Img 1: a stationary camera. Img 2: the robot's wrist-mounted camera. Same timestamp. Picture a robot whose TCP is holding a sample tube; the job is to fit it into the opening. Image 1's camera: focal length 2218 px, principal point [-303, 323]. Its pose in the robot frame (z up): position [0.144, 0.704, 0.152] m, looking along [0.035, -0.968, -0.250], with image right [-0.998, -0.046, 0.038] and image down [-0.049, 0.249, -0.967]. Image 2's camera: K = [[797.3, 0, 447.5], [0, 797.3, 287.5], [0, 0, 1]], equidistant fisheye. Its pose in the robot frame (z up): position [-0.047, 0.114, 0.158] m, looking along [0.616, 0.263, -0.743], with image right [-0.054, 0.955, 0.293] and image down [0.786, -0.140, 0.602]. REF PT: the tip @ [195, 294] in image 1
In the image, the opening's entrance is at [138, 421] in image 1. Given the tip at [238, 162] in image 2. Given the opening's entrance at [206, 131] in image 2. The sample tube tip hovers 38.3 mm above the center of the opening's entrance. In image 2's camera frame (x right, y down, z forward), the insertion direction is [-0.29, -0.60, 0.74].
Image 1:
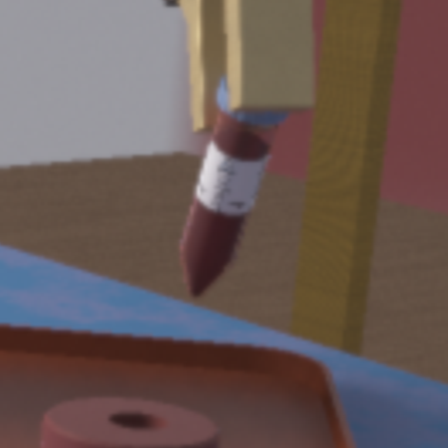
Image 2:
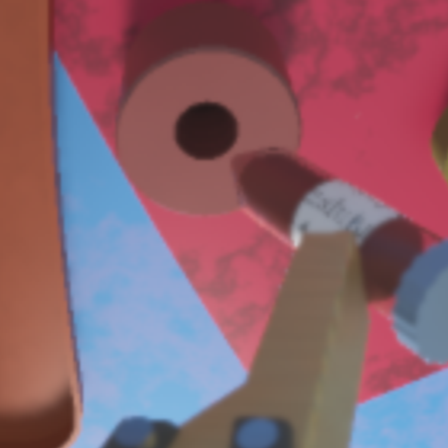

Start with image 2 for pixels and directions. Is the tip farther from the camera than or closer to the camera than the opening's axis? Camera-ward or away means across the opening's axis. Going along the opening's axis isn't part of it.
closer
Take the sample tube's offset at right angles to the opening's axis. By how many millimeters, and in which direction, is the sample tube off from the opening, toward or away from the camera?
10.9 mm toward the camera
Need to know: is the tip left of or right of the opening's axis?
right
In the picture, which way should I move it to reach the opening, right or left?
left
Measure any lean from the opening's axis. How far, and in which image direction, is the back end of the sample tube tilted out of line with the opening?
25° to the right
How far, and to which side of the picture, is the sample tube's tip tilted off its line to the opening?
25° to the left
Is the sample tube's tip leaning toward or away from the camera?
It's leaning away from the camera.
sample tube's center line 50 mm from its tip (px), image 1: [241, 143]
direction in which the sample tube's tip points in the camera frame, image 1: [-0.10, 0.77, 0.63]
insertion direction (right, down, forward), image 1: [-0.04, 0.97, 0.25]
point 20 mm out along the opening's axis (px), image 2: [209, 169]
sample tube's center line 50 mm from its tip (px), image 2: [390, 261]
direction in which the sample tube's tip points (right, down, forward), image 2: [-0.67, -0.43, 0.61]
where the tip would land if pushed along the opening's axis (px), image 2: [227, 88]
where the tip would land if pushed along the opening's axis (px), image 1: [181, 429]
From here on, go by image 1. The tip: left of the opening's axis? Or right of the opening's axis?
right
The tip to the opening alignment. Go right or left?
left
